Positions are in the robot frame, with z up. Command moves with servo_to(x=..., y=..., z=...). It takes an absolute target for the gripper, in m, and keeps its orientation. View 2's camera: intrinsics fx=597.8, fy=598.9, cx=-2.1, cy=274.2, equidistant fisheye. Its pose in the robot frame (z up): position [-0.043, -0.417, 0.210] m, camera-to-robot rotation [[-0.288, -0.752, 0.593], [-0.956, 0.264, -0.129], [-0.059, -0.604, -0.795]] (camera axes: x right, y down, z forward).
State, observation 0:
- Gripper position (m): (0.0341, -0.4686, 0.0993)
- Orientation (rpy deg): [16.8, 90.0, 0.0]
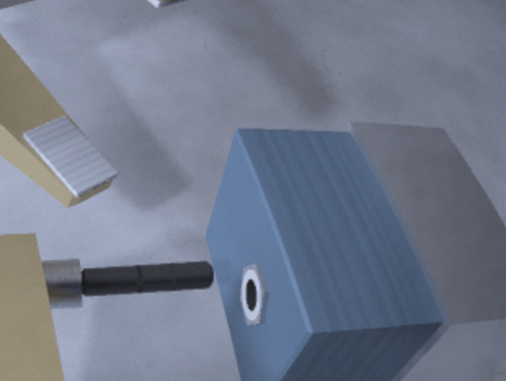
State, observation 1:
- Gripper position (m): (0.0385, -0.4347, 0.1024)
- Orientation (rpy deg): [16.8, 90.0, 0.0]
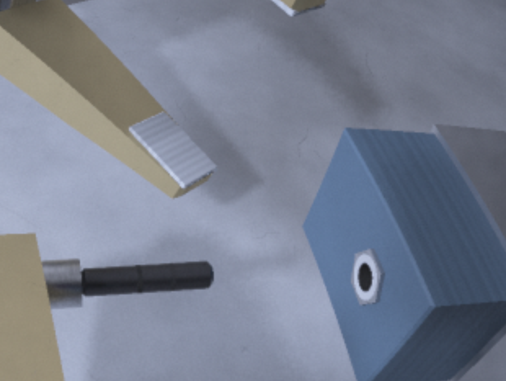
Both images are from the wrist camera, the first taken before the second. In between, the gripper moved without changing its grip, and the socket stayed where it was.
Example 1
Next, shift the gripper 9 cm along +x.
servo_to(x=0.1285, y=-0.4347, z=0.1024)
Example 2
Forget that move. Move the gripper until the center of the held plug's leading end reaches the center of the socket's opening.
servo_to(x=0.0243, y=-0.4728, z=0.1023)
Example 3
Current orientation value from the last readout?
[16.8, 90.0, 0.0]
